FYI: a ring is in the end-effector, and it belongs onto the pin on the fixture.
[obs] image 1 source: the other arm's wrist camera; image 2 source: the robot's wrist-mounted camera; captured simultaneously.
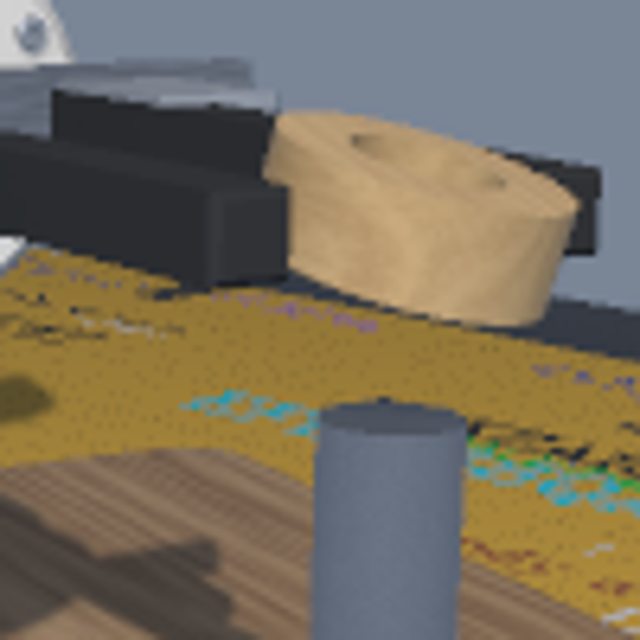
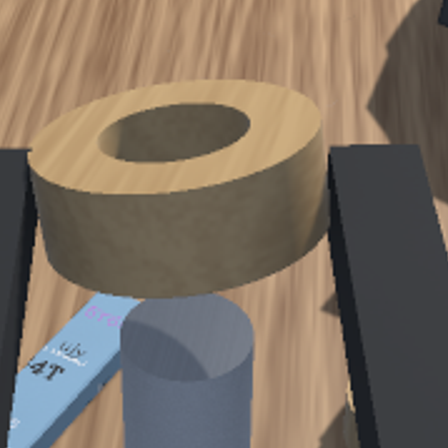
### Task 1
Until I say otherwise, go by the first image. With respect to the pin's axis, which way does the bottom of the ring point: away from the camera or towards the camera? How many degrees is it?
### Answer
5.2° away

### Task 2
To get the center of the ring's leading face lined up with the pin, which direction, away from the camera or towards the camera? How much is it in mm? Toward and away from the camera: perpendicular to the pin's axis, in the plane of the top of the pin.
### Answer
0 mm

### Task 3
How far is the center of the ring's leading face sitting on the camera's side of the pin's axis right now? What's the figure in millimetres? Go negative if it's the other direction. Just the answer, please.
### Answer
0

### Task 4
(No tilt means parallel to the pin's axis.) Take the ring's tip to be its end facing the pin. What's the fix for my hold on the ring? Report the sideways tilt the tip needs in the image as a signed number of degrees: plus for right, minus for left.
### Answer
13.4°
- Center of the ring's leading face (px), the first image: [396, 269]
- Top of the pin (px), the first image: [392, 418]
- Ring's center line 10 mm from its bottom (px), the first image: [422, 181]
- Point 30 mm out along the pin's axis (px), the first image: [403, 142]
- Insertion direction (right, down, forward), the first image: [-0.03, 0.94, 0.33]
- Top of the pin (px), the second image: [186, 333]
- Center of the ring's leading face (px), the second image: [187, 228]
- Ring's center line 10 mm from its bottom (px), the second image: [176, 149]
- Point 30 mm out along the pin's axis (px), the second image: [185, 131]
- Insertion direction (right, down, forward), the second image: [0.01, 0.83, 0.56]
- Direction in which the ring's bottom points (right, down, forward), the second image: [0.13, 0.92, 0.37]
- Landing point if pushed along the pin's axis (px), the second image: [188, 333]
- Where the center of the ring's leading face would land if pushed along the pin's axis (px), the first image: [390, 418]
